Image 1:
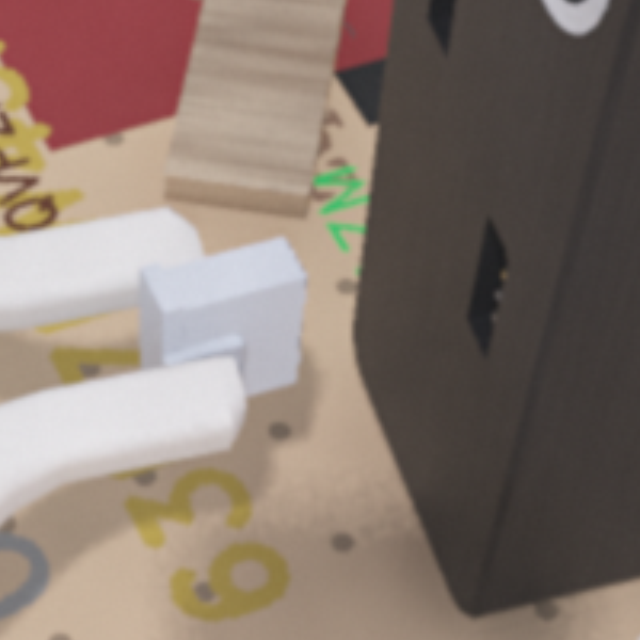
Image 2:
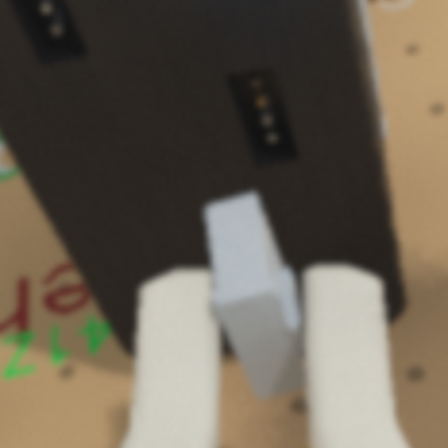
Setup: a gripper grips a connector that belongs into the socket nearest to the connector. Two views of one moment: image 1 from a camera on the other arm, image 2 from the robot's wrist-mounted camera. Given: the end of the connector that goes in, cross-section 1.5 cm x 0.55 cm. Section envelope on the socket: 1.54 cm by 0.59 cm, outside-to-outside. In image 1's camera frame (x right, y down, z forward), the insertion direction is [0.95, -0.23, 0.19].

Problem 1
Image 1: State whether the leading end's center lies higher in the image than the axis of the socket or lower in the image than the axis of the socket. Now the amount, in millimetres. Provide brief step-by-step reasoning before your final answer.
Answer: Leading end at (292, 311), socket at (487, 289)
Gap along the axis ≈ 19.6 mm
Pushed straight in, it lands at (478, 273)
Its miss has a component of 17.2 px up in the image
Scale that way ≈ 10.17 px/mm
Offset = 17.2 / 10.17 = 1.7 mm
Answer: Higher, 1.7 mm
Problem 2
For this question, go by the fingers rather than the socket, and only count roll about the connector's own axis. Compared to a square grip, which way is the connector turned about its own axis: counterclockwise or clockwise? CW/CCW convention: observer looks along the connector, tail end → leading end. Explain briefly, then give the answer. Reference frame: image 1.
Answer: Across its leading end, its midline runs from (281, 291) to (303, 330)
Square in the fingers, that would run from (281, 287) to (302, 334)
So it's rolled about 13° counterclockwise
Answer: Counterclockwise
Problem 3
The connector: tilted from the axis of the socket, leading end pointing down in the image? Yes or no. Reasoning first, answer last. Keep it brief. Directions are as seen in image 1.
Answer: Leading end at (292, 311)
10 mm back along its center line: (197, 337)
If it were straight, that would be at (194, 330)
The difference has a component of 6.9 px down in the image
At about 10.48 px/mm, that's 6.9 / 10.48 = 0.7 mm
Its tail end leans asin(0.7 / 10) = 4° that way, so its leading end points up in the image
Answer: No
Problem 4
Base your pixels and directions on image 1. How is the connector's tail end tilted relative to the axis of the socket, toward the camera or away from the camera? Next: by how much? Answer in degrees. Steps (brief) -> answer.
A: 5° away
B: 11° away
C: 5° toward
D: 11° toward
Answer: If it were straight, the connector would be seen about 76° from end-on
It's seen about 71° from end-on
Its tail end leans 76 - 71 = 5° toward the camera, so its leading end points away from the camera
Answer: C
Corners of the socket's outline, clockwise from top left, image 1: (488, 213), (509, 257), (486, 361), (466, 318)
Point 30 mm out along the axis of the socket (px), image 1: (197, 348)
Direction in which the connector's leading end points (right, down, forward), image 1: [0.92, -0.30, 0.26]
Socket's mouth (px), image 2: (264, 119)
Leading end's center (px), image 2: (248, 244)
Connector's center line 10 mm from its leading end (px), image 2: (259, 312)
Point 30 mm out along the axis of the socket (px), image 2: (271, 313)
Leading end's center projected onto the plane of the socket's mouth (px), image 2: (246, 124)
